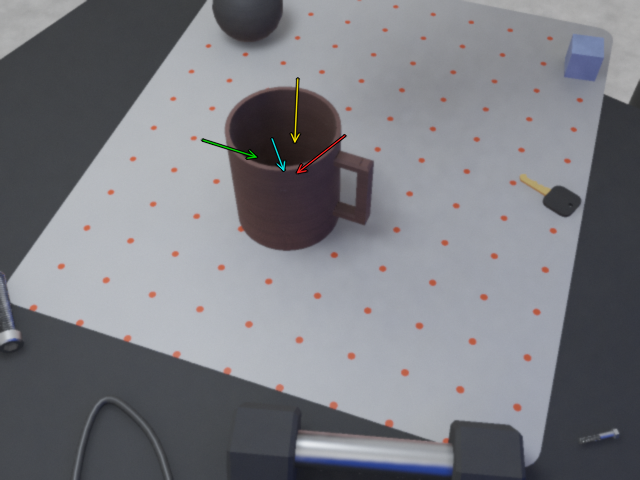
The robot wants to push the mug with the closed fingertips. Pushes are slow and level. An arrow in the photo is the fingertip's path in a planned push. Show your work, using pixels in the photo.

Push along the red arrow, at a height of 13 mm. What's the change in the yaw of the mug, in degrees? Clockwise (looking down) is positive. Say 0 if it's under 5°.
Center of mass: (293, 179)
Path: (344, 135) to (297, 172)
Looking along the push, its line passes 21 mm right of the center of mass.
Pushing on the right turns it counterclockwise.
Answer: -18
